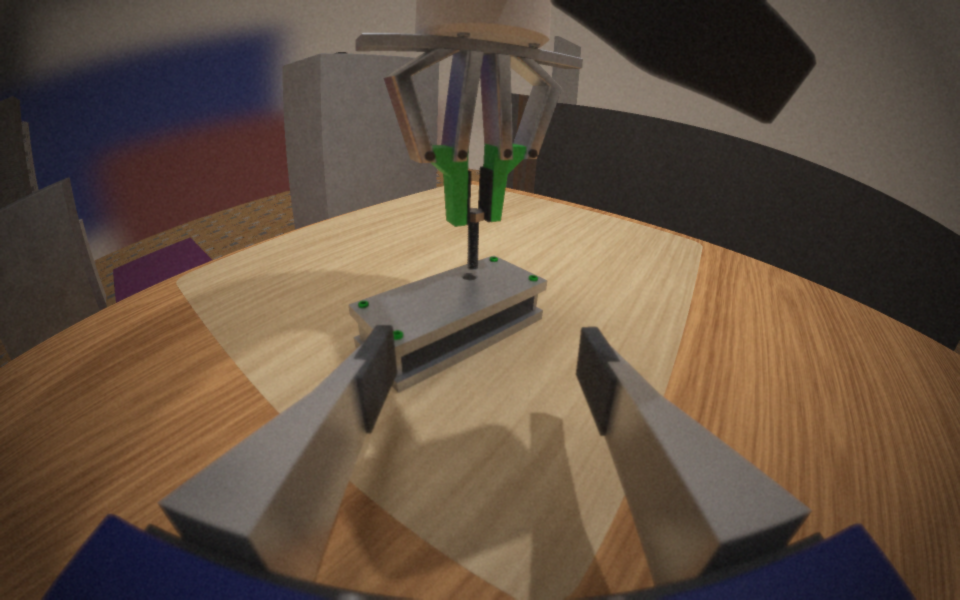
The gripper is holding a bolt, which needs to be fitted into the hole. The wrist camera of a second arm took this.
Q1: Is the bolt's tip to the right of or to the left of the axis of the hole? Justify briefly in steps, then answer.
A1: Lower end at (472, 268), hole at (469, 276)
Gap along the axis ≈ 4.4 mm
Pushed straight in, it lands at (472, 275)
Its miss has a component of 2.7 px to the right
Scale that way ≈ 1.88 px/mm
Offset = 2.7 / 1.88 = 1.4 mm
So: right
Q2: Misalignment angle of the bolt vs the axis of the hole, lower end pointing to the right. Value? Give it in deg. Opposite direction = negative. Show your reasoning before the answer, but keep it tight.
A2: Lower end at (472, 268)
30 mm back along its center line: (473, 213)
If it were straight, that would be at (474, 213)
The difference has a component of 1.2 px to the left
At about 2.02 px/mm, that's 1.2 / 2.02 = 0.6 mm
Its back end leans asin(0.6 / 30) = 1° that way, so its lower end points to the right
So: 1
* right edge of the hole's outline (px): (476, 276)
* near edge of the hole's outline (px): (469, 279)
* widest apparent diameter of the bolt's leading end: 11 px
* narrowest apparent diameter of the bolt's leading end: 4 px
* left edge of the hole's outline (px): (462, 276)
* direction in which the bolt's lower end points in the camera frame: [-0.02, 0.88, 0.48]
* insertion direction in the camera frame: [-0.05, 0.86, 0.50]
